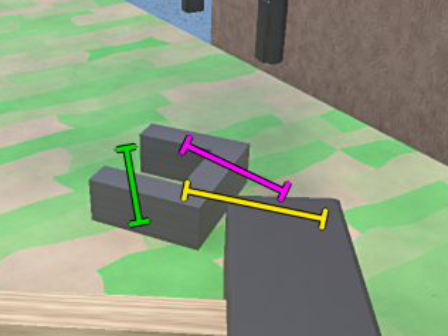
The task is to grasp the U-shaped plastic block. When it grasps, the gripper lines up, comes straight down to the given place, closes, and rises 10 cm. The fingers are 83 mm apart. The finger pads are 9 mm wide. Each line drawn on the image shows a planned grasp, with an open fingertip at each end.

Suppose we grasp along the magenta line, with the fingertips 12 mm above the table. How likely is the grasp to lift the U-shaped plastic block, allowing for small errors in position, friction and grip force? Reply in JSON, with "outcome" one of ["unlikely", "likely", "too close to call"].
{"outcome": "unlikely"}
